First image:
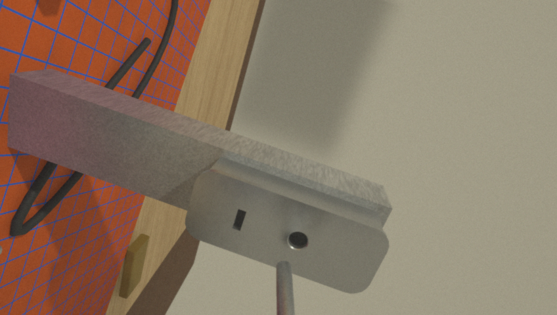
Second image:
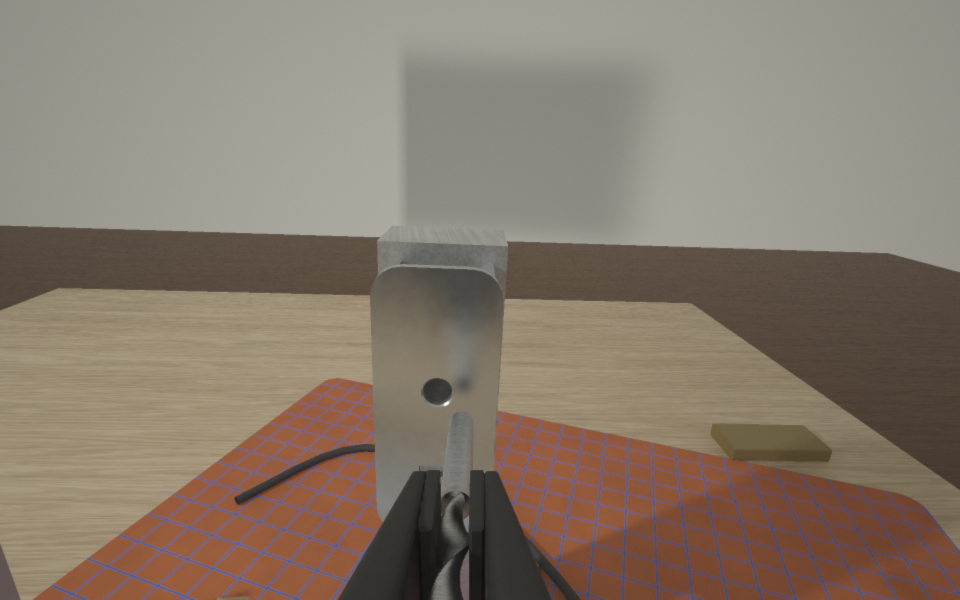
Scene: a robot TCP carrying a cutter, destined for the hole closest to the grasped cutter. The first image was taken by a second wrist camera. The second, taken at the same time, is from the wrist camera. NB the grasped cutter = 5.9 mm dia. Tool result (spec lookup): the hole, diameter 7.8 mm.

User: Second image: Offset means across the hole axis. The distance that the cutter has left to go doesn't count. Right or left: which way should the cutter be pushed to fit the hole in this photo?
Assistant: It should be pushed to the left.
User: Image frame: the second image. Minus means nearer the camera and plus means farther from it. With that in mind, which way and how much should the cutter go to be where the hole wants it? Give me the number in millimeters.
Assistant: -2 mm
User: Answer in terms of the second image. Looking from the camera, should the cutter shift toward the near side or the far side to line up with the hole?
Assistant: Near side
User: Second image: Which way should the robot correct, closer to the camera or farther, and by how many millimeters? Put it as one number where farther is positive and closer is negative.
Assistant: -2 mm
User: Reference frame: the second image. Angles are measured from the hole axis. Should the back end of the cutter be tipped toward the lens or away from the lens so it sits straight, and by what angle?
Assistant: Away from the lens, 8°
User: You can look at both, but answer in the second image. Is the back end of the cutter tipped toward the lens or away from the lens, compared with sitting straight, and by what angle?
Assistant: Toward the lens, 8°
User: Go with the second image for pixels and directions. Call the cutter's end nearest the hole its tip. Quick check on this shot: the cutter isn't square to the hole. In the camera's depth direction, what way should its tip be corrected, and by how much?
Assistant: Toward the camera, 8°
